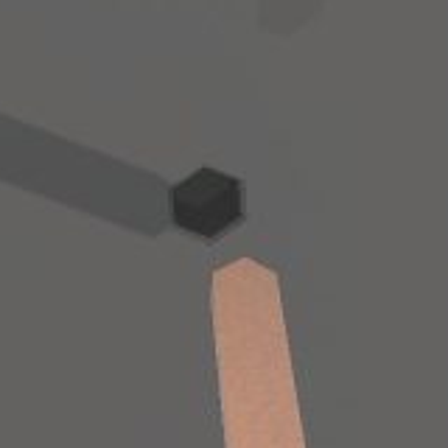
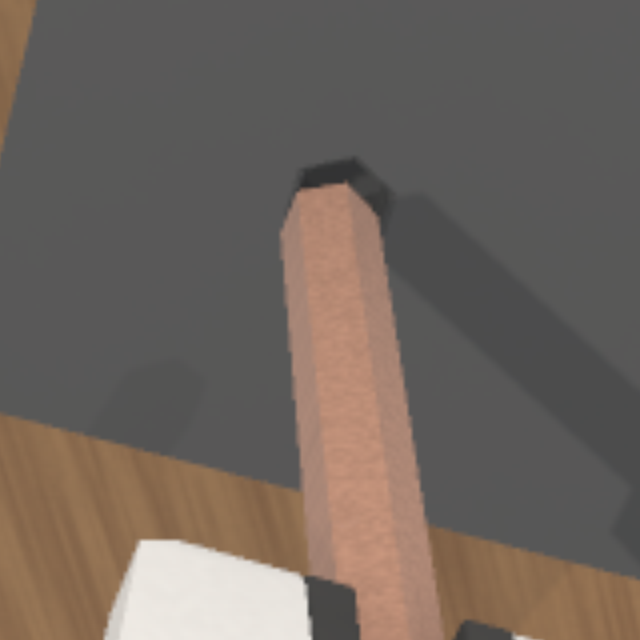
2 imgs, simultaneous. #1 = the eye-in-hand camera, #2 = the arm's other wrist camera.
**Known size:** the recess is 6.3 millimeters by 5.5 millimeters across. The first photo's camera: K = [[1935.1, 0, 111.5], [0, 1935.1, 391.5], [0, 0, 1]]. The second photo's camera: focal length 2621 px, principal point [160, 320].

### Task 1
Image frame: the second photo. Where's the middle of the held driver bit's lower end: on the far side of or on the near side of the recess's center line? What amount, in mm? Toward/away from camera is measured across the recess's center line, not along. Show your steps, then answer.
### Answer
The second photo: tip at [328, 221], recess at [340, 207]
The first photo: tip at [243, 288], recess at [207, 204]
Let g be the gap along the axis, d the offset away from the second photo's camera, and s the offset to the right in the second photo
s ≈ -0.6 mm
In the second photo it looks 0.9 mm out along the axis: 0.45 g + 0.9 d = 0.9
In the first photo it looks 7.0 mm out along the axis: 0.41 g - 0.91 d - 0.06 s = 7.0
Solving: g = 9.1 mm, d = -3.6 mm
Answer: 3.6 mm to the near side
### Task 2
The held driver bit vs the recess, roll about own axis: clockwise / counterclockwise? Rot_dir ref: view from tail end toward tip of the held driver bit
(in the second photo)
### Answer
clockwise
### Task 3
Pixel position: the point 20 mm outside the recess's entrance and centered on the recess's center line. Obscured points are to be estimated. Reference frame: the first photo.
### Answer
[247, 312]
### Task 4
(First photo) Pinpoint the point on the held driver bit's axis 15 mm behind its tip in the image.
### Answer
[255, 383]
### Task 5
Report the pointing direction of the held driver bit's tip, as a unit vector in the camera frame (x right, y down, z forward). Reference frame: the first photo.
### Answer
[0.00, -0.49, 0.87]
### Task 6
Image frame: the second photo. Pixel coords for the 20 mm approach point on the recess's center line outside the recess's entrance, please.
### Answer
[326, 370]
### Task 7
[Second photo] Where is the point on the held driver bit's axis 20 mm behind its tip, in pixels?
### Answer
[350, 402]
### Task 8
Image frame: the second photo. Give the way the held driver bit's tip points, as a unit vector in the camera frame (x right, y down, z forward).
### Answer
[0.00, -0.49, 0.87]
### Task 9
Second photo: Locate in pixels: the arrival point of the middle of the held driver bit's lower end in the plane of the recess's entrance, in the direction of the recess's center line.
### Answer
[334, 154]
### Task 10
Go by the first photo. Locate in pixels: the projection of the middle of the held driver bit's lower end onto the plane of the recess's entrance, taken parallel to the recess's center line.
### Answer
[225, 240]
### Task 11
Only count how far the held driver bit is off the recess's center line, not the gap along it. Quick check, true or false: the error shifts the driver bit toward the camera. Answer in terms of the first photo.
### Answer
False
